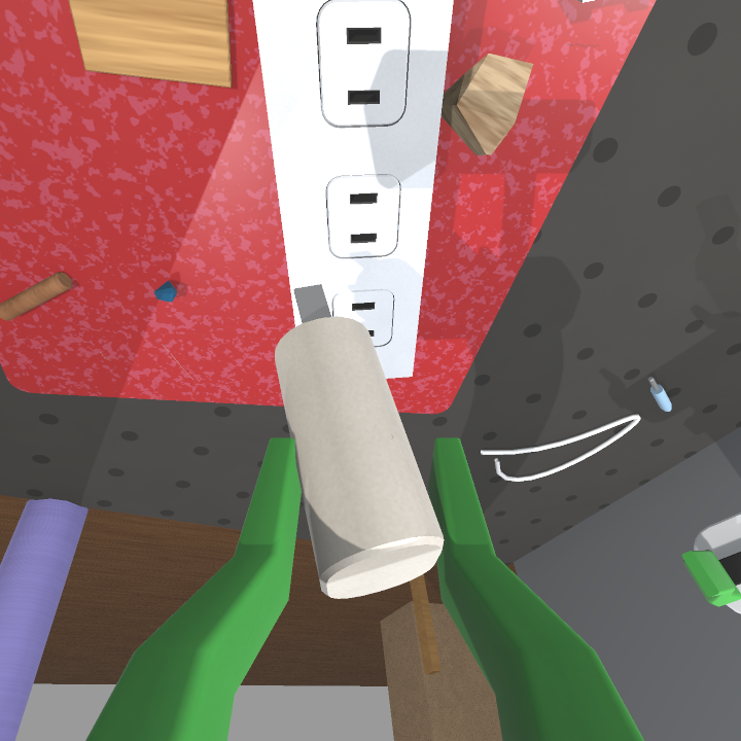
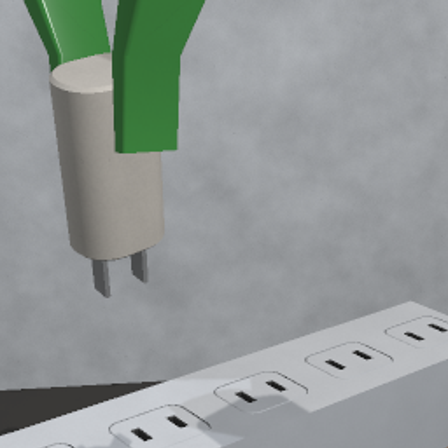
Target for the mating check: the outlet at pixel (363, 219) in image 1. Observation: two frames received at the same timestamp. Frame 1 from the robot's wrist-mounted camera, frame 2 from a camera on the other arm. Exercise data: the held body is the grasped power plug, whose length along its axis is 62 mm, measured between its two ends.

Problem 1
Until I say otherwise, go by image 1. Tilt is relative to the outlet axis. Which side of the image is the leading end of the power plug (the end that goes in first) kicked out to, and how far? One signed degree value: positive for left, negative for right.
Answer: 8.9°

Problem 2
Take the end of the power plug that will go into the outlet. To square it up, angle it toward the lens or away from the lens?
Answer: Away from the lens

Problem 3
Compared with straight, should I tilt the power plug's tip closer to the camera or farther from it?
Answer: Farther from the camera.

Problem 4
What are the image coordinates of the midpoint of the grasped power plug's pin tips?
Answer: [309, 307]

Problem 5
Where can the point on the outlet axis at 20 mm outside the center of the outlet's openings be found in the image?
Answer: [371, 256]

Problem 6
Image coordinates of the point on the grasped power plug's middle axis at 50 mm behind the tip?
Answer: [364, 506]

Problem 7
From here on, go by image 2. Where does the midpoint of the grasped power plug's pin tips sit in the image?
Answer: [121, 286]

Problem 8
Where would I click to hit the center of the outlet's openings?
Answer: [159, 427]

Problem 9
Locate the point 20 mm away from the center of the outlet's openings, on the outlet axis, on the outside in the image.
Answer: [157, 367]

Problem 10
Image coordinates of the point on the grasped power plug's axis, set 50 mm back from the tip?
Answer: [107, 116]

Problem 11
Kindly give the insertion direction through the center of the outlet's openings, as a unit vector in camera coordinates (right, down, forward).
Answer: [0.00, 0.86, 0.51]

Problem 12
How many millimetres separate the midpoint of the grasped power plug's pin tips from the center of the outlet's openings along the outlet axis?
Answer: 40 mm

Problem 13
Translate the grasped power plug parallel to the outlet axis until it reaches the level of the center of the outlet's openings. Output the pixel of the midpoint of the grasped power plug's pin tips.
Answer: [128, 406]

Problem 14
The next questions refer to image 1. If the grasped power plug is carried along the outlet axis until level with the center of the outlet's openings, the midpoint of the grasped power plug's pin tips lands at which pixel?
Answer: [306, 222]
